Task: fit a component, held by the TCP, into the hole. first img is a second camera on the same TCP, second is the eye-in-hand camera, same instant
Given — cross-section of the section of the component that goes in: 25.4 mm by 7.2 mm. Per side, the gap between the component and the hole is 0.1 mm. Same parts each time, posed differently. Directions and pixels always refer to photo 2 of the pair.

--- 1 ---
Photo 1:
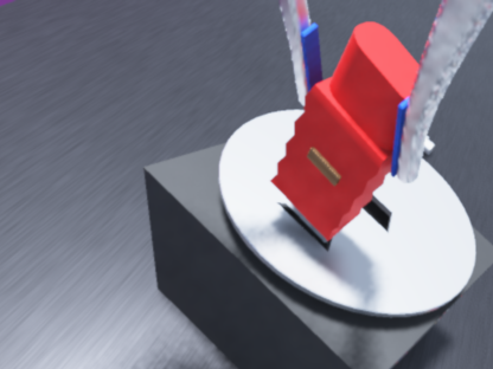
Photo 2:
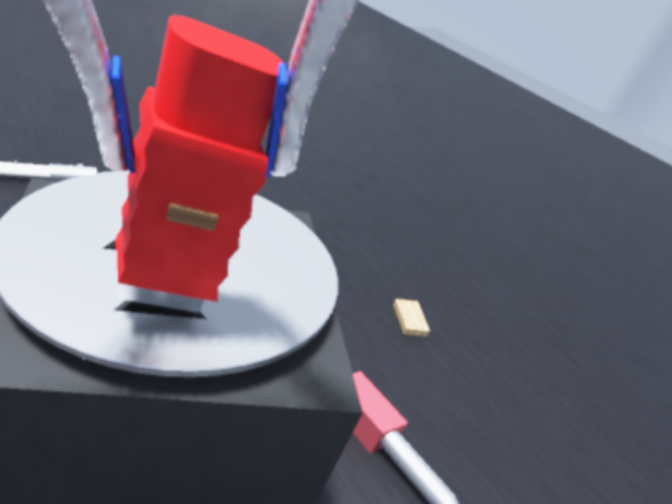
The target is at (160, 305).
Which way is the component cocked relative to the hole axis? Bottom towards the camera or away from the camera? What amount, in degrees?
away, 1 deg
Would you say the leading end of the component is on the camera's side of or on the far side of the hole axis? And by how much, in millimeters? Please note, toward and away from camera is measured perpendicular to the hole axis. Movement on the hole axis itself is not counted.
camera's side, 2 mm
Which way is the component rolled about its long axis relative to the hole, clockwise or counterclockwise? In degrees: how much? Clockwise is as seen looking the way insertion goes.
counterclockwise, 7 deg
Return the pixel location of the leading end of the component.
(158, 298)

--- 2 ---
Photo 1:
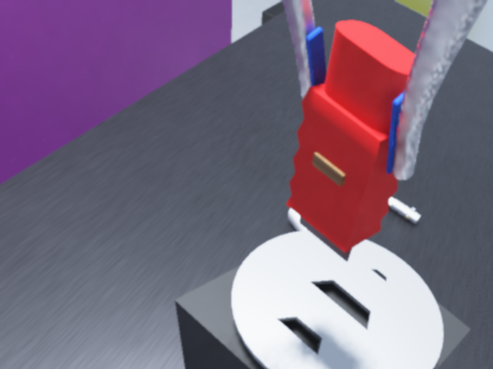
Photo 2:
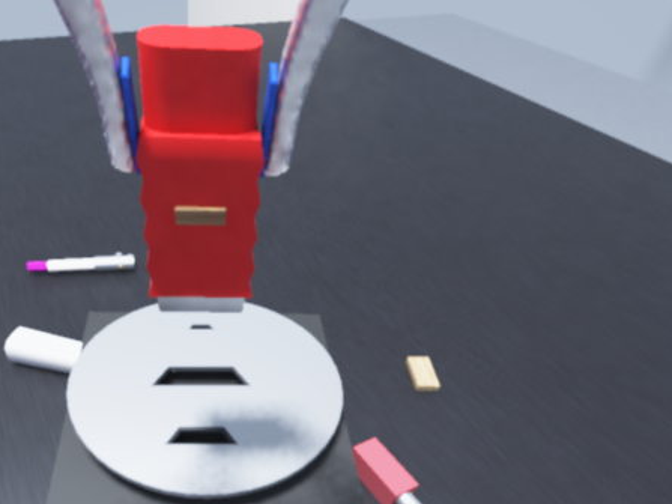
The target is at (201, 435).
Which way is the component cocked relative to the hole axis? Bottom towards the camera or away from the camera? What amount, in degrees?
0 deg
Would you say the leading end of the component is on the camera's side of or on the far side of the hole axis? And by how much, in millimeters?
0 mm
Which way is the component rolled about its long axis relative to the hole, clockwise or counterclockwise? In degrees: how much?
0 deg
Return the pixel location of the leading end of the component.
(201, 305)

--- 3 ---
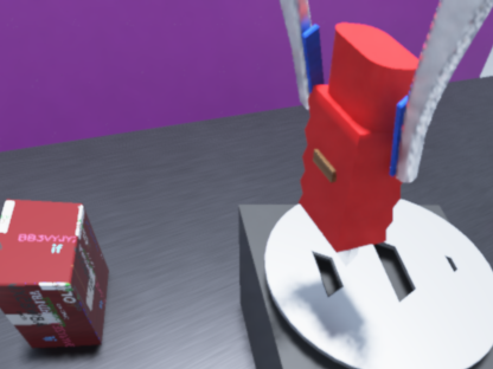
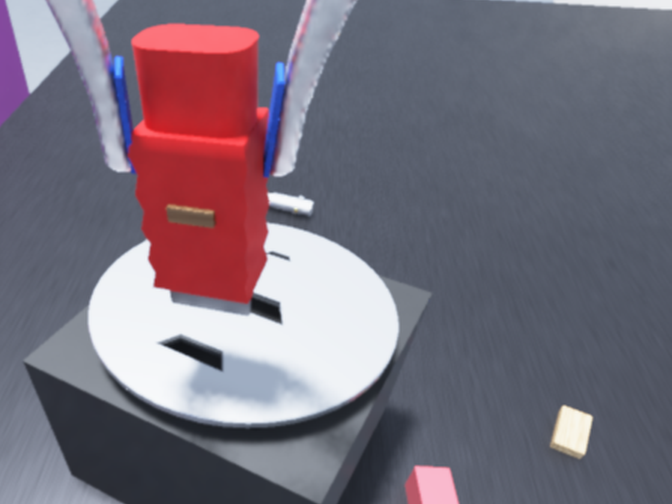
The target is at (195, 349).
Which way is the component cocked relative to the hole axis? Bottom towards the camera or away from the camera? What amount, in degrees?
towards, 1 deg
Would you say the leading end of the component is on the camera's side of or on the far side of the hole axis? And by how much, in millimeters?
camera's side, 9 mm
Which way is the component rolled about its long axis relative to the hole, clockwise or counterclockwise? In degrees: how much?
counterclockwise, 12 deg
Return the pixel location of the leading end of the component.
(213, 303)

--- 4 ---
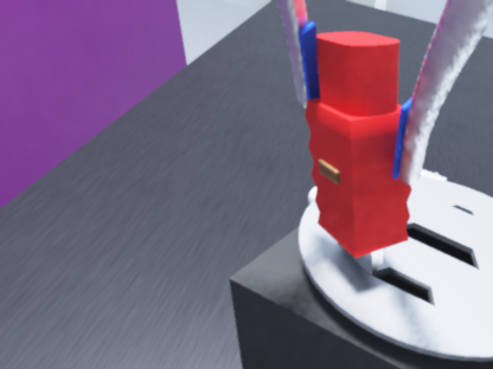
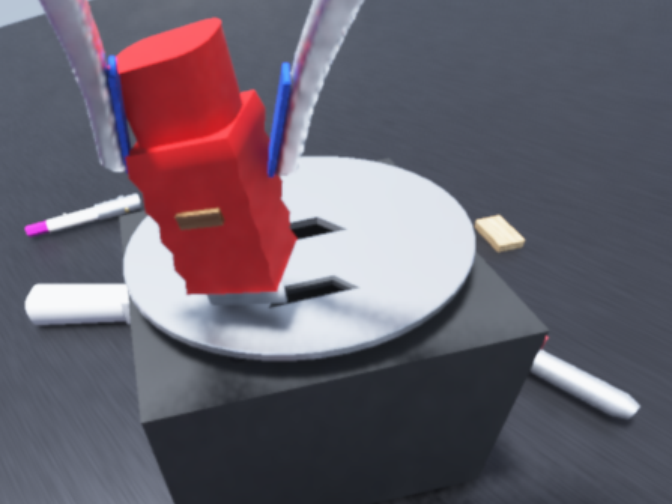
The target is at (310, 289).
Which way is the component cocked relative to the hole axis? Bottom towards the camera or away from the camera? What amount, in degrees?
away, 2 deg
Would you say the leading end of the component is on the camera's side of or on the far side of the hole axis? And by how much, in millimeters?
camera's side, 5 mm
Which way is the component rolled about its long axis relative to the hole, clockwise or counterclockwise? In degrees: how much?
clockwise, 30 deg
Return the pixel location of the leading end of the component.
(251, 296)

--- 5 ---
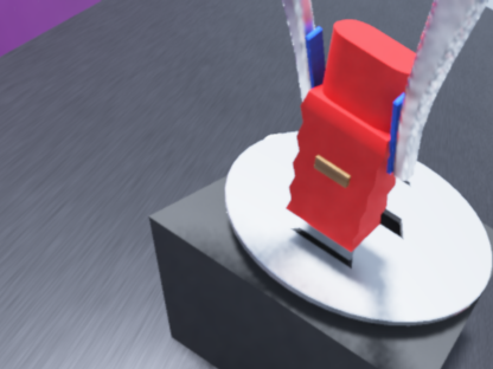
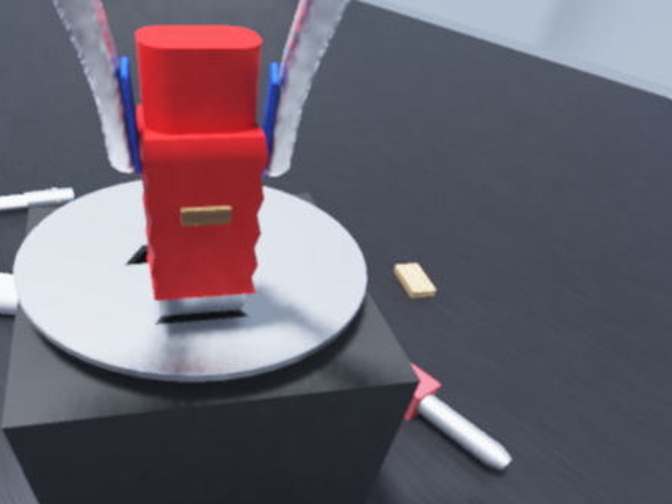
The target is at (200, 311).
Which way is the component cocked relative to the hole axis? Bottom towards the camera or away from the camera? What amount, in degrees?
0 deg
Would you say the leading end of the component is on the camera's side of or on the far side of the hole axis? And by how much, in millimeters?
0 mm
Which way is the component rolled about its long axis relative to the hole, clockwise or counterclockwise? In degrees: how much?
0 deg
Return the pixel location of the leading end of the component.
(200, 305)
